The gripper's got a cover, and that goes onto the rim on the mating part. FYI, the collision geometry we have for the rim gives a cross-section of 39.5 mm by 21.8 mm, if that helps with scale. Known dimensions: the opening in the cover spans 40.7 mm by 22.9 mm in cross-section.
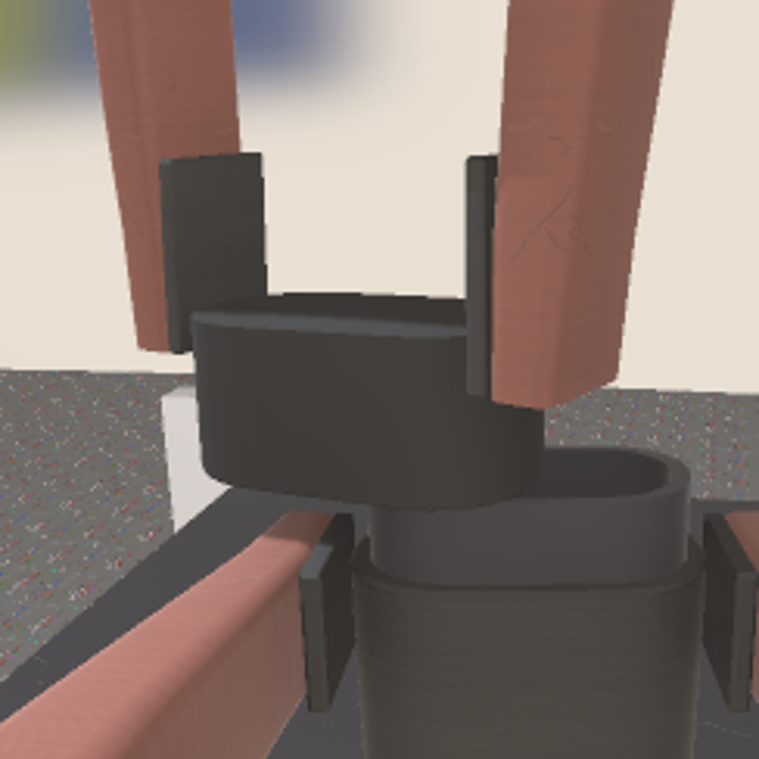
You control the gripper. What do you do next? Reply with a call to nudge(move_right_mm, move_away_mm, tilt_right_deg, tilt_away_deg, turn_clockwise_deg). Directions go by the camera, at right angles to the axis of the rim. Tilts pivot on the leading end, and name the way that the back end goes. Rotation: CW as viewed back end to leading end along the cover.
nudge(19.7, -2.7, 0, 0, -20)

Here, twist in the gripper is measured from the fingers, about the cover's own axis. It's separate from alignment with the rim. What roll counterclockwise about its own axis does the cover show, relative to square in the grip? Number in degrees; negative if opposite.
12

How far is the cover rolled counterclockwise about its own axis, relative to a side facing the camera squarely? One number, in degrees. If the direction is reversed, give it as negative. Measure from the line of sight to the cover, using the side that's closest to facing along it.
-27

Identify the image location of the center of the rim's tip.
[528, 471]

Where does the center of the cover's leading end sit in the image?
[368, 466]

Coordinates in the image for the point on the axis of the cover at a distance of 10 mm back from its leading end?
[365, 388]

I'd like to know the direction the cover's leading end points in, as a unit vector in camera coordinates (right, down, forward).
[0.00, 0.96, 0.29]

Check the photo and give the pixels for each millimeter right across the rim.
8.2

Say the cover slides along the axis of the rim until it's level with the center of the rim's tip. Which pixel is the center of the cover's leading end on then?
[368, 468]
